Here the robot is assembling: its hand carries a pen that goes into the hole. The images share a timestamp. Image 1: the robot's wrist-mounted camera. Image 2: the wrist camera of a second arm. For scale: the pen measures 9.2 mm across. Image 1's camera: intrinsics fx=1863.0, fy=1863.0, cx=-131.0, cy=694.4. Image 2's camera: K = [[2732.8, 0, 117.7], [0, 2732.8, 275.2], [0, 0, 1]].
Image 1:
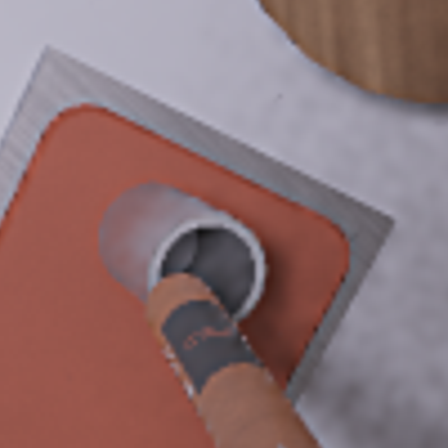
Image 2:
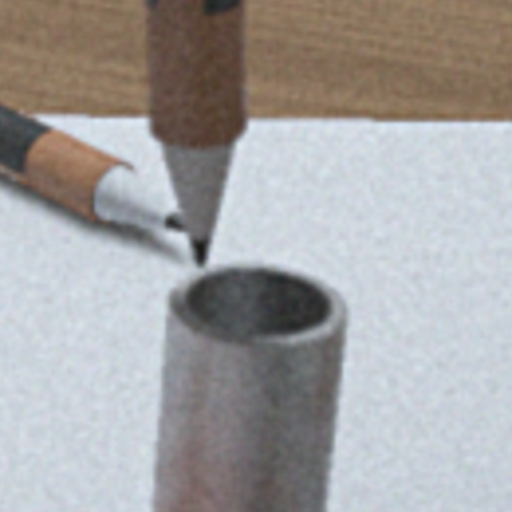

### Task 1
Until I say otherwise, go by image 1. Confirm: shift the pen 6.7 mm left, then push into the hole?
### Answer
Not yet. That move goes the wrong way. Swing the pen's rear end 3° right and 5° toward the top of the picture, pivoting on its leading end. Move the pen 6.7 mm right. Then slide it straight in.
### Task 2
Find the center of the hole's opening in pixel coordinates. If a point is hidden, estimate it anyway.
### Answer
[207, 275]
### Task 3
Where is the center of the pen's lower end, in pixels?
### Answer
[161, 280]
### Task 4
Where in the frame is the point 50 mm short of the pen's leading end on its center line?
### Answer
[230, 388]
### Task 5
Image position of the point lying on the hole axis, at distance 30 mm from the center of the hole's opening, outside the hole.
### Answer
[264, 314]
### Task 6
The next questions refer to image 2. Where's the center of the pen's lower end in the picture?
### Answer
[200, 266]
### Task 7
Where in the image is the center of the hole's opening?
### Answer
[258, 301]
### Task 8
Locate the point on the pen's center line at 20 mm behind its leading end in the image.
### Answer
[196, 73]
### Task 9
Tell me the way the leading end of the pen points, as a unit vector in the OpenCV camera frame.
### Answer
[0.03, 0.87, 0.48]
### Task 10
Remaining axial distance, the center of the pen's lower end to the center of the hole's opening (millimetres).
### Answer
1.3 mm
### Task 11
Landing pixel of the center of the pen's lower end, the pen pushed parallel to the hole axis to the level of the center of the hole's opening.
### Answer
[199, 278]
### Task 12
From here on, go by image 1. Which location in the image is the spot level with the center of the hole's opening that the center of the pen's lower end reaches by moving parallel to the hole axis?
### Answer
[159, 279]
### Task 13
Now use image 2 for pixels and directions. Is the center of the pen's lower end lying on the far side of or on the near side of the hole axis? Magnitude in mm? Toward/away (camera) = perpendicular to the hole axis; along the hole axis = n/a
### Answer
far side, 3.6 mm
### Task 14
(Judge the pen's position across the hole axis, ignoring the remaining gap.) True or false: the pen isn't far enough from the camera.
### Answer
False
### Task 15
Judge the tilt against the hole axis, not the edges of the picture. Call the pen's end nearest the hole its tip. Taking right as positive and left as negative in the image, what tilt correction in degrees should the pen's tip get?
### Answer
-5°
